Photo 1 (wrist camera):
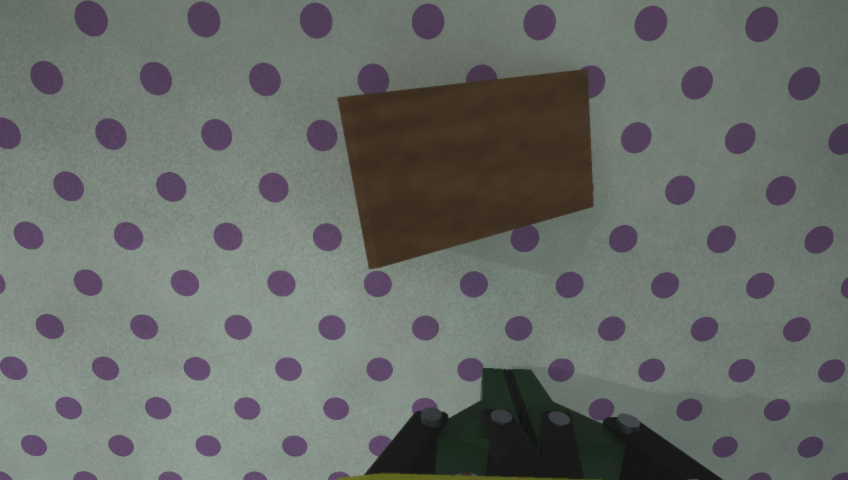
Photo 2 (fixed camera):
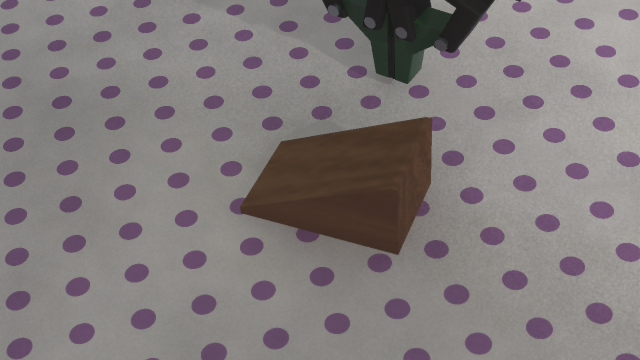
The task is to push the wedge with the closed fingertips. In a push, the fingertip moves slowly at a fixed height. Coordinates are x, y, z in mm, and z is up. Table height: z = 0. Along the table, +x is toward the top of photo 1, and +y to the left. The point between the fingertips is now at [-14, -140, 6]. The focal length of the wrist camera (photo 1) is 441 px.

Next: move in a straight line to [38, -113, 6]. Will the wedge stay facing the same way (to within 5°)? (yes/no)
no

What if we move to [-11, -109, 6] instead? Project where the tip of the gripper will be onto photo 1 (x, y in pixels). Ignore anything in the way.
[393, 376]
